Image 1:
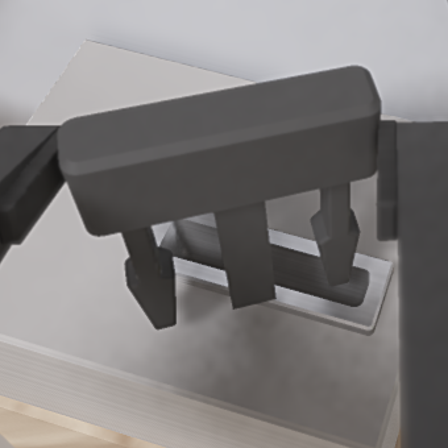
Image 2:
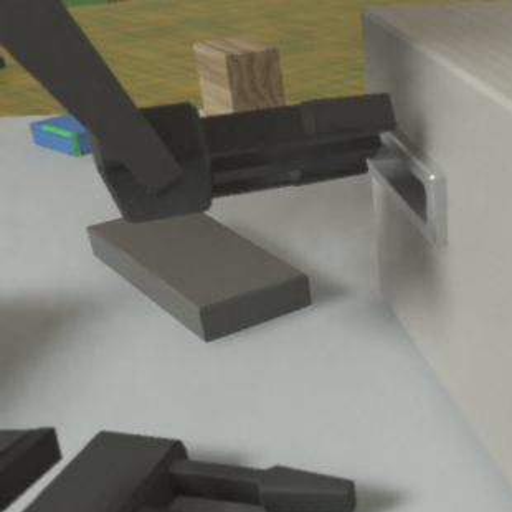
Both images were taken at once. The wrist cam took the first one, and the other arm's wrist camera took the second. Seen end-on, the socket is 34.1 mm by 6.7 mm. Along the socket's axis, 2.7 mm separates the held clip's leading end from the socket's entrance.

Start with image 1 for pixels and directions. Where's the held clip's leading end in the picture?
[251, 290]

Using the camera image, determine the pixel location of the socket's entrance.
[264, 261]

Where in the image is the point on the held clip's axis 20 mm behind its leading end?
[240, 218]

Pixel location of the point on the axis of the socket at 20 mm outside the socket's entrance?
[252, 195]

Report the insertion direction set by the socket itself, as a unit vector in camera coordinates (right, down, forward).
[-0.04, 0.62, 0.78]

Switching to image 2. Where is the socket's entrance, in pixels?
[394, 172]

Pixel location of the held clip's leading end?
[376, 136]

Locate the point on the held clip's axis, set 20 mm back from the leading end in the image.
[256, 154]

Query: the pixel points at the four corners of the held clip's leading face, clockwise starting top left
[388, 90], [397, 125], [366, 174], [358, 145]

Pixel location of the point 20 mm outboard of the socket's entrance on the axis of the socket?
[278, 185]

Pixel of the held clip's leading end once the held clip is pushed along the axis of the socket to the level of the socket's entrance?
[391, 135]

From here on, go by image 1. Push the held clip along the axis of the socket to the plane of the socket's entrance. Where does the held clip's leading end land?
[253, 298]

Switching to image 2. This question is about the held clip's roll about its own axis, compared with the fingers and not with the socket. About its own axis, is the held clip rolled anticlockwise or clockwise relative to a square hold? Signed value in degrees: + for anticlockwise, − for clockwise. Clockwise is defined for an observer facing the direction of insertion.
16.3

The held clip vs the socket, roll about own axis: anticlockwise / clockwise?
anticlockwise

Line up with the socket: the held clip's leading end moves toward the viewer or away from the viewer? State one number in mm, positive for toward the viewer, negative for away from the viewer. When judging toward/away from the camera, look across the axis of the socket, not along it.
-1.4

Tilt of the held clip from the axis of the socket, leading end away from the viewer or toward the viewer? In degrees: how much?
1.1° toward

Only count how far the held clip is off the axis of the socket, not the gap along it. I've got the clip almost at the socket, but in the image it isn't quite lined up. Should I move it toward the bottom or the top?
bottom

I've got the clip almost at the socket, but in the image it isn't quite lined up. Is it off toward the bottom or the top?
top
